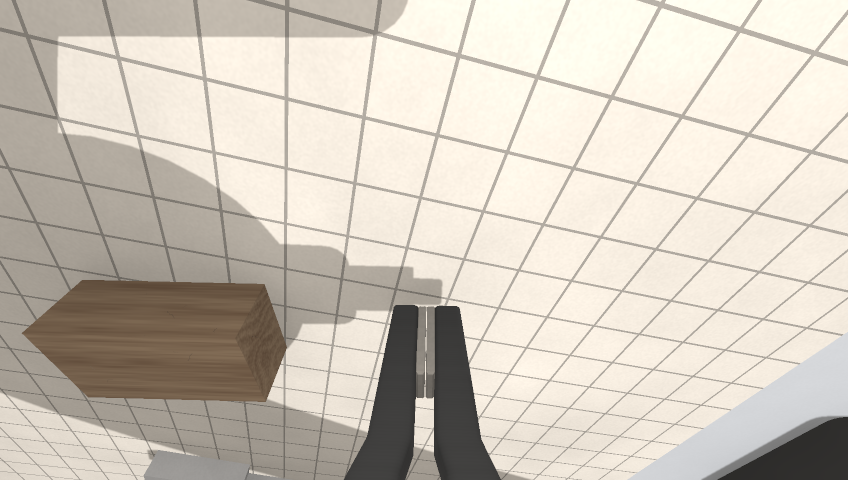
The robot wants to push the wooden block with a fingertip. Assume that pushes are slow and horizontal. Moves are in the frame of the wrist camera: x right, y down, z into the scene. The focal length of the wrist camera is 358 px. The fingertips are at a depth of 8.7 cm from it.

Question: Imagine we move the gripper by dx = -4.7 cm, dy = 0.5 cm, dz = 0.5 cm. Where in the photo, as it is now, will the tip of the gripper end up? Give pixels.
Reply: (242, 335)

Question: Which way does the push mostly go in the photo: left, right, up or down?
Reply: left

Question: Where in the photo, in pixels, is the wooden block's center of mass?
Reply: (174, 341)

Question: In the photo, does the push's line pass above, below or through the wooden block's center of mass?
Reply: Through it

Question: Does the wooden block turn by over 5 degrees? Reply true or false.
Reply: false
